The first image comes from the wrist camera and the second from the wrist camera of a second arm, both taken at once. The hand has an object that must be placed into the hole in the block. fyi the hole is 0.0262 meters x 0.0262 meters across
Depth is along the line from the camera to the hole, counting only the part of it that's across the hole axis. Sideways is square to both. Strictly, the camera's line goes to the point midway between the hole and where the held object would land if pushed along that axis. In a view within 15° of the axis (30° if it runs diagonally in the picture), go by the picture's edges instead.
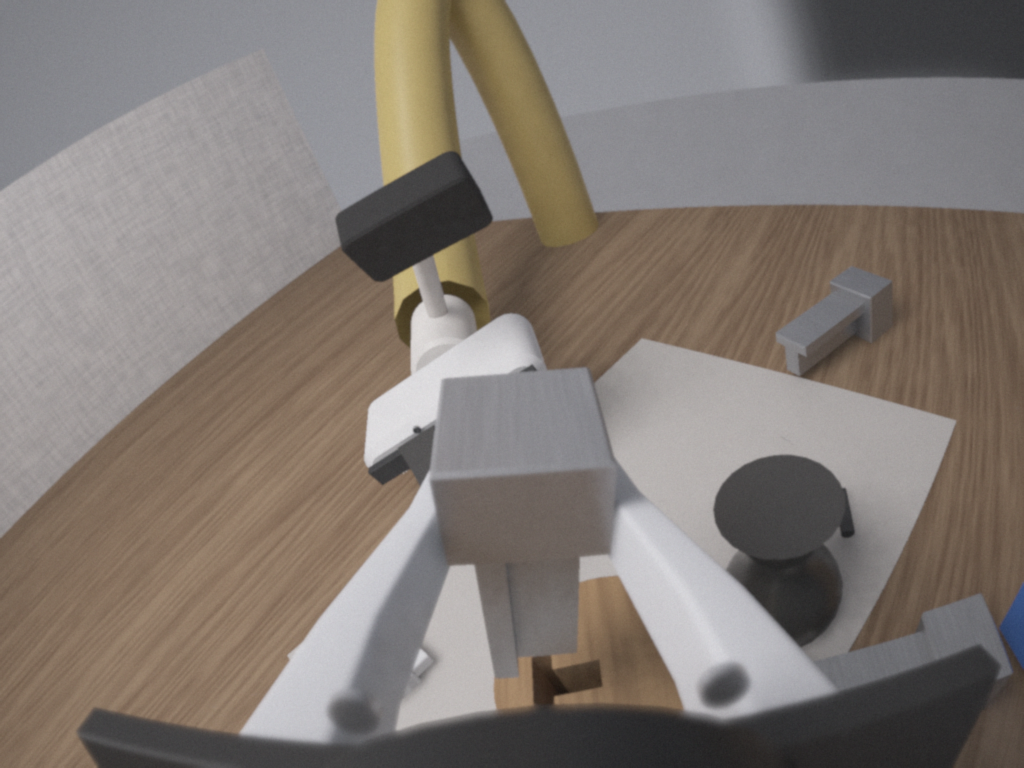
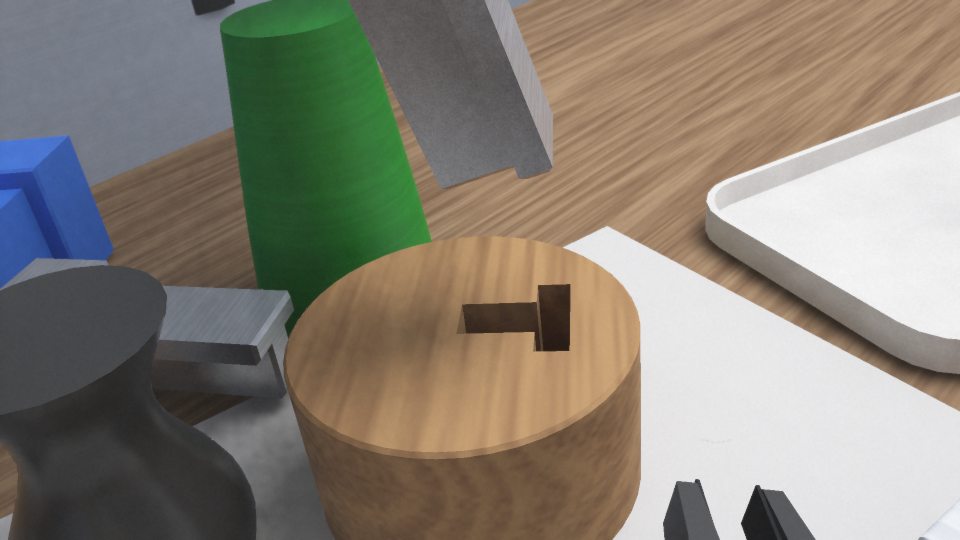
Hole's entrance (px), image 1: (566, 680)

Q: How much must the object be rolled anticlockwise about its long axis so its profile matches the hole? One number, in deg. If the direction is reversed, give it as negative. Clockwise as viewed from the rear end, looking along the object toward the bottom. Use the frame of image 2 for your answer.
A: -1
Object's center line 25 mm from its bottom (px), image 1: (531, 598)
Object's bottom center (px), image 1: (535, 643)
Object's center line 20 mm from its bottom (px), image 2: (463, 81)
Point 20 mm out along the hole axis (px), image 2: (506, 245)

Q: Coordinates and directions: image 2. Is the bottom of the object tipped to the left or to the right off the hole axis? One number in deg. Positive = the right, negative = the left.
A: 17

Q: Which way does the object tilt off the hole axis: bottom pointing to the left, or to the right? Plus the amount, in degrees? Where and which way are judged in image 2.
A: 17° right
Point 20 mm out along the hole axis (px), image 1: (550, 657)
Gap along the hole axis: 3.81 cm
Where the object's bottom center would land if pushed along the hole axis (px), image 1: (568, 690)
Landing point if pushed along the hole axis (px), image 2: (514, 306)
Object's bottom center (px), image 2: (499, 163)
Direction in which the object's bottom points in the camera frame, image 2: [0.38, 0.78, 0.50]

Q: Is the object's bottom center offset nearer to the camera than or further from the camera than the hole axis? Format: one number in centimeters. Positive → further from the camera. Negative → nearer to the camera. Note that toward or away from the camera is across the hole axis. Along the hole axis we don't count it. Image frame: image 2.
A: 0.43

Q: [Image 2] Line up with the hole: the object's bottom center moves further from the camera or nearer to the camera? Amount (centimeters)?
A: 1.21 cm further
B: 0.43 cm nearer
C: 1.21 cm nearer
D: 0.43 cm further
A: B
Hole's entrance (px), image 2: (514, 317)
